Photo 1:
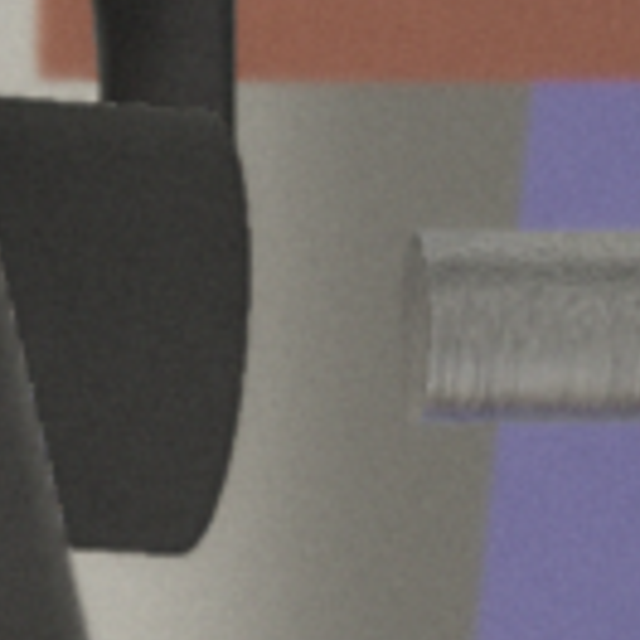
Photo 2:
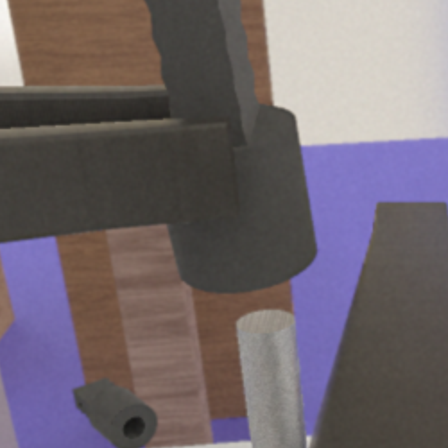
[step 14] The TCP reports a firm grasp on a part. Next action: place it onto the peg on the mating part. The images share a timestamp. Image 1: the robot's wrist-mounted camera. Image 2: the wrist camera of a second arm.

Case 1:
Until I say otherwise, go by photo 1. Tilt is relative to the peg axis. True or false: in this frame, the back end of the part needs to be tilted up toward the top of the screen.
False
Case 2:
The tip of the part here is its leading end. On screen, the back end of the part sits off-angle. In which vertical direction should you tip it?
Down
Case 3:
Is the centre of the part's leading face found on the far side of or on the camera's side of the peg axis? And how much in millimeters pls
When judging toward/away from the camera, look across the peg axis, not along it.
camera's side, 1.4 mm
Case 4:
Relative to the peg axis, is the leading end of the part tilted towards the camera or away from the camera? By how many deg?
away, 7 degrees
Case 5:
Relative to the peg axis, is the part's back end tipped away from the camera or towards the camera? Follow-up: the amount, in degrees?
towards, 7 degrees
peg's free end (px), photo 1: [414, 327]
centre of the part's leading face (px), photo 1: [198, 335]
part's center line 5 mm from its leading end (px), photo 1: [90, 327]
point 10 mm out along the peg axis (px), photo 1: [197, 327]
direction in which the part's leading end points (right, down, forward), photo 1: [0.99, 0.07, 0.12]
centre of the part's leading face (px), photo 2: [248, 260]
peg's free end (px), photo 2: [265, 321]
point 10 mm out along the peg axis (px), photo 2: [258, 259]
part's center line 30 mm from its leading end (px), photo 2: [206, 55]
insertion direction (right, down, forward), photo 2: [0.04, 0.91, 0.41]
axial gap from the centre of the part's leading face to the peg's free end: 10.1 mm
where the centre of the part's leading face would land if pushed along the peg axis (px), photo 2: [256, 323]
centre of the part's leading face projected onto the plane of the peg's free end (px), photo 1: [419, 335]
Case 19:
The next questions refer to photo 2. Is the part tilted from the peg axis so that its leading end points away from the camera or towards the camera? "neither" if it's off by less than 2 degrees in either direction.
away
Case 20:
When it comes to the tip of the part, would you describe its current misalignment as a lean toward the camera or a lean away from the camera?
Away
